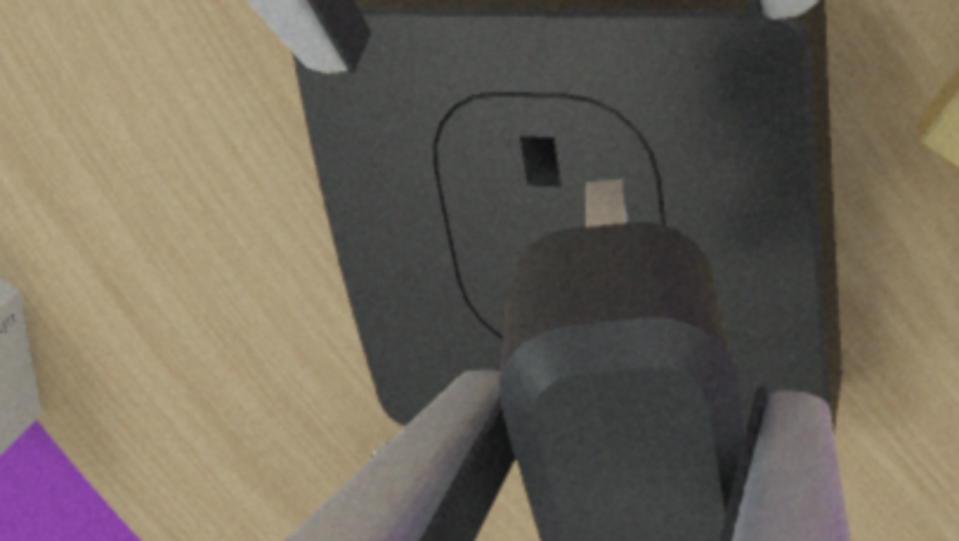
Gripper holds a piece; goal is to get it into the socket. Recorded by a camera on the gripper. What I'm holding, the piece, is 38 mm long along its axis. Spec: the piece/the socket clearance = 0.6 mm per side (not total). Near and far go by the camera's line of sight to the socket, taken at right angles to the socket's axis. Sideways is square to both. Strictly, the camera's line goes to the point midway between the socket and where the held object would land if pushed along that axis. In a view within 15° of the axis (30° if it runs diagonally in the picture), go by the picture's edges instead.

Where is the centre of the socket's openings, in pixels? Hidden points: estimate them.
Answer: (552, 233)

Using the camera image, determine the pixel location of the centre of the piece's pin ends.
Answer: (620, 288)

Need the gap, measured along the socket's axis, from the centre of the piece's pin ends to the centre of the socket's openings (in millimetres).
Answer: 22.5 mm

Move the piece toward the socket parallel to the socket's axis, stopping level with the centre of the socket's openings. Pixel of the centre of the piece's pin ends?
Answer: (665, 199)

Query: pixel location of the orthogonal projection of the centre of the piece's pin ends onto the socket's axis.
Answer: (494, 321)

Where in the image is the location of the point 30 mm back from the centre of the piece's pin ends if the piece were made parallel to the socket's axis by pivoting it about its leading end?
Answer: (537, 455)

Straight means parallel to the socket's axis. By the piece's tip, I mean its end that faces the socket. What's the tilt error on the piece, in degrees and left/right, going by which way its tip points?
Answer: 15° left

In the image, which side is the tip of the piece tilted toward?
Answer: Left

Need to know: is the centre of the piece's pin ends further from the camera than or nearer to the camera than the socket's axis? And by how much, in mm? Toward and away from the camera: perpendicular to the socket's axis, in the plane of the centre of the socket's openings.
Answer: nearer, 14.6 mm

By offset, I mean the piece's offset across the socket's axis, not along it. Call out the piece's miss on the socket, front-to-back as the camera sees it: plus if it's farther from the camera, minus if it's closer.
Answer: -14.6 mm

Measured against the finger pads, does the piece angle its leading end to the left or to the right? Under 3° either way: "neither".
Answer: left

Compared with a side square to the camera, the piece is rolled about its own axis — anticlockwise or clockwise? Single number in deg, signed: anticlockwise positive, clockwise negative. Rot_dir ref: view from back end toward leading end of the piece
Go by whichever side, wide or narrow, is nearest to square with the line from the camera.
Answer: 4
